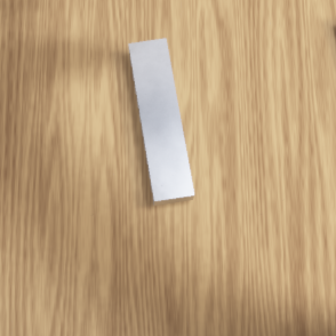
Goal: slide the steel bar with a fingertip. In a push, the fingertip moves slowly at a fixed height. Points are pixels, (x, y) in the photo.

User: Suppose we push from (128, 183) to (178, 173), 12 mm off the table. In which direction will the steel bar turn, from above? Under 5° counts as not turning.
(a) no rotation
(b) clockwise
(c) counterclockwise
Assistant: c

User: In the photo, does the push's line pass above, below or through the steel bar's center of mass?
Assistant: Below it

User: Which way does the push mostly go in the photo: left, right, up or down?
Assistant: right
